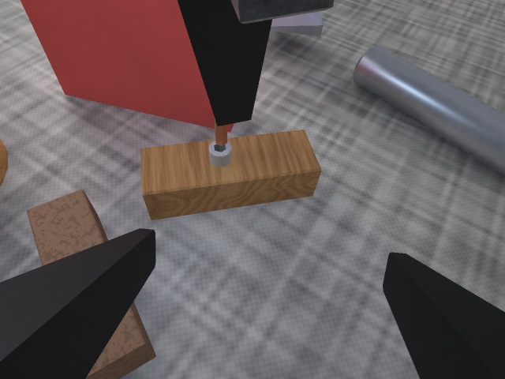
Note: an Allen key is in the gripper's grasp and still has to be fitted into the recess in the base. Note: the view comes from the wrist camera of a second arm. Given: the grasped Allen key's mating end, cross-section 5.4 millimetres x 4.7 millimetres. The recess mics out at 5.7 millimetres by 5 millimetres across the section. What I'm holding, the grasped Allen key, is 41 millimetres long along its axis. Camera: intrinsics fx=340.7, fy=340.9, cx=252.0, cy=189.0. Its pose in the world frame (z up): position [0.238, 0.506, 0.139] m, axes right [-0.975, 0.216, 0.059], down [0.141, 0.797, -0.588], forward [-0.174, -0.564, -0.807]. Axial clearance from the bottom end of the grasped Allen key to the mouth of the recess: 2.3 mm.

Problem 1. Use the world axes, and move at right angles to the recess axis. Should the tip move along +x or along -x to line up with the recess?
+x
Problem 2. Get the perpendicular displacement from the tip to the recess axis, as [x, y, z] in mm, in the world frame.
[0.7, 0.9, 0.0]
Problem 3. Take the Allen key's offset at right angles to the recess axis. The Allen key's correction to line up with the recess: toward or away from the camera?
Toward
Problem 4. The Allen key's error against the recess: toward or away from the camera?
Away
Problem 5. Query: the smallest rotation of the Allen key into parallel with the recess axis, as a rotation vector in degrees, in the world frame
[0, 0, 0]
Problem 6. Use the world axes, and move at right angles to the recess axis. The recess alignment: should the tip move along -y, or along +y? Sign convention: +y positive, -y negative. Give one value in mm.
0.9
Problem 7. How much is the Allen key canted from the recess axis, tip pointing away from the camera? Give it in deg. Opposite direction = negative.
0.0
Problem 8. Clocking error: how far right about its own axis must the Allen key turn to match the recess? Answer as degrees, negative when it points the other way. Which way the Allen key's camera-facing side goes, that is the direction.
-0.9
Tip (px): [221, 142]
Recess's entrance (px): [220, 147]
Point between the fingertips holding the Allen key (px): [227, 101]
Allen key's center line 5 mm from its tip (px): [221, 133]
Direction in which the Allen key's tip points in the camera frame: [-0.06, 0.59, 0.81]
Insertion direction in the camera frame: [-0.06, 0.59, 0.81]
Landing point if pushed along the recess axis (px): [221, 145]
